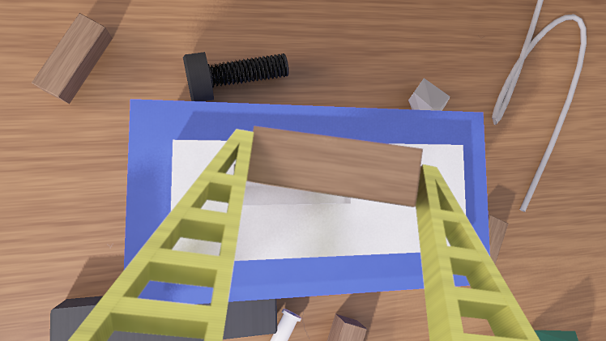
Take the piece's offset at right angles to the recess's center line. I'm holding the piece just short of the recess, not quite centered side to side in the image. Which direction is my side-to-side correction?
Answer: Leftward.
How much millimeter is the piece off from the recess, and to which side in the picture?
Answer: 7.3 mm to the right
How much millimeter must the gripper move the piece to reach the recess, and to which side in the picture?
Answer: 7.3 mm to the left
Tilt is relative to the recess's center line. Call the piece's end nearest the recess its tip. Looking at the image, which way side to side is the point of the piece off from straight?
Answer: Right
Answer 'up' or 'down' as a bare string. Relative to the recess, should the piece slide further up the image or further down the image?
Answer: down
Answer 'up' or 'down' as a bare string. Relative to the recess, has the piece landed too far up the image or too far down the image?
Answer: up
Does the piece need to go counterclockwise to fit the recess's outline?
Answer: Yes
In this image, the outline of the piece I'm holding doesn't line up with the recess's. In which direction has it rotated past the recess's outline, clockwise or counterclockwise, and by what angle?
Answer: Clockwise, 10°.
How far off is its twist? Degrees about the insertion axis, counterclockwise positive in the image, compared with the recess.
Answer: -10
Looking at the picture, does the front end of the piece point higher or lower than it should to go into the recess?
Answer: lower
